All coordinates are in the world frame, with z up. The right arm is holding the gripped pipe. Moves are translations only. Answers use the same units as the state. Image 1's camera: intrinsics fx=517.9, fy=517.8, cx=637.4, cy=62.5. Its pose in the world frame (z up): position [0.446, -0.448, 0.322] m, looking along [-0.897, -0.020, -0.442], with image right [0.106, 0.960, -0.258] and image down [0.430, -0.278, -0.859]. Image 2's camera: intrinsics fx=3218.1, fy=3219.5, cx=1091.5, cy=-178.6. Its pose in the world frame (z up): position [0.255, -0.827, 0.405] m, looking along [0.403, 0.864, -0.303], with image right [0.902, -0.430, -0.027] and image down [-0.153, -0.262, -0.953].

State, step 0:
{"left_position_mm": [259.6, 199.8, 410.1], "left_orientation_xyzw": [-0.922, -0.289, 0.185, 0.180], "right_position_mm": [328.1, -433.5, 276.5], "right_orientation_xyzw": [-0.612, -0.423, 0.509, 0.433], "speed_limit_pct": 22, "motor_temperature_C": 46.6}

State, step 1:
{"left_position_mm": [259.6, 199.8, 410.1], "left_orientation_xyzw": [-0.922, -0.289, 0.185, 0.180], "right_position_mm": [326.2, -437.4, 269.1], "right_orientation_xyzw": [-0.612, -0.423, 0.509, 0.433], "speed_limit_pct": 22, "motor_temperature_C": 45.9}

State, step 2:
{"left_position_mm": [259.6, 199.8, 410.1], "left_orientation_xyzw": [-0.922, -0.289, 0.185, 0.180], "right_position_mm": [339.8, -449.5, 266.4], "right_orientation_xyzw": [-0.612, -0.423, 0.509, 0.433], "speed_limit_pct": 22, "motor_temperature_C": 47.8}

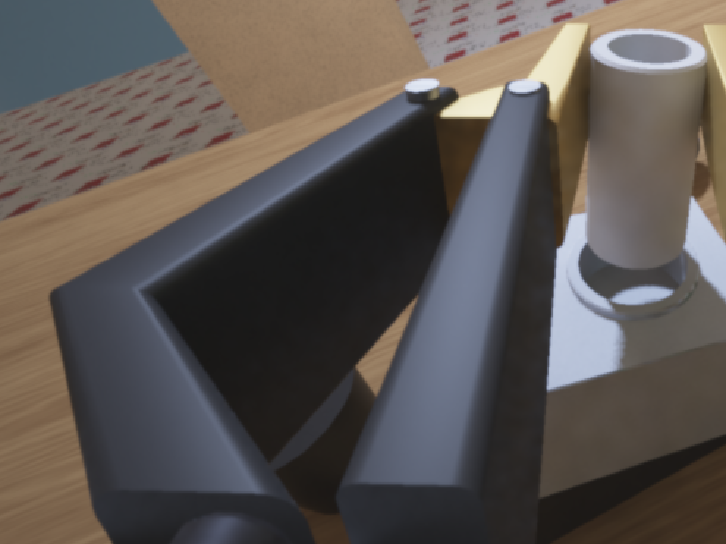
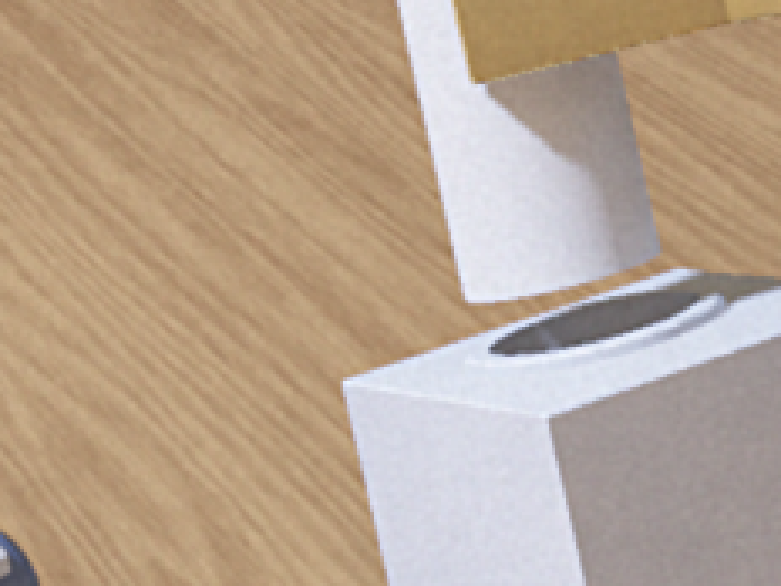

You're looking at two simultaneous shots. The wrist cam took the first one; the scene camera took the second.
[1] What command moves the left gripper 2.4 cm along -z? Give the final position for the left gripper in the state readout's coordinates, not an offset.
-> [259.6, 199.8, 386.1]
